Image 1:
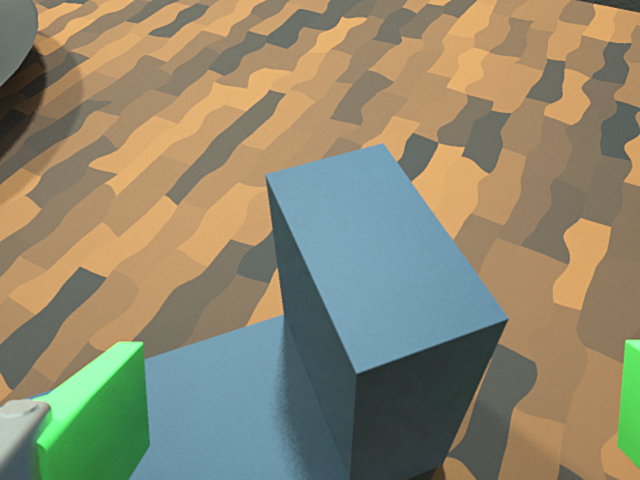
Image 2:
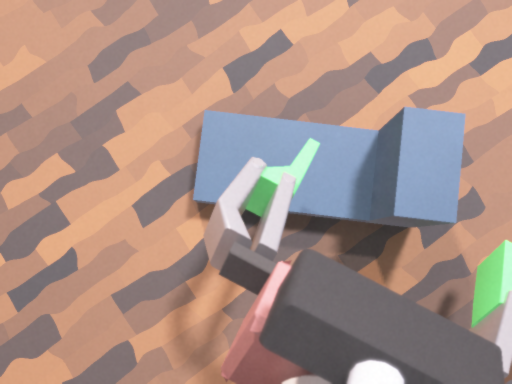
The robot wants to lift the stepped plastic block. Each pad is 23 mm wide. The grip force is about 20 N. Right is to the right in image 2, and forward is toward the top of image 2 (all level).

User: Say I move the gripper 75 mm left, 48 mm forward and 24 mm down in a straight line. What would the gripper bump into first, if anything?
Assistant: The stepped plastic block
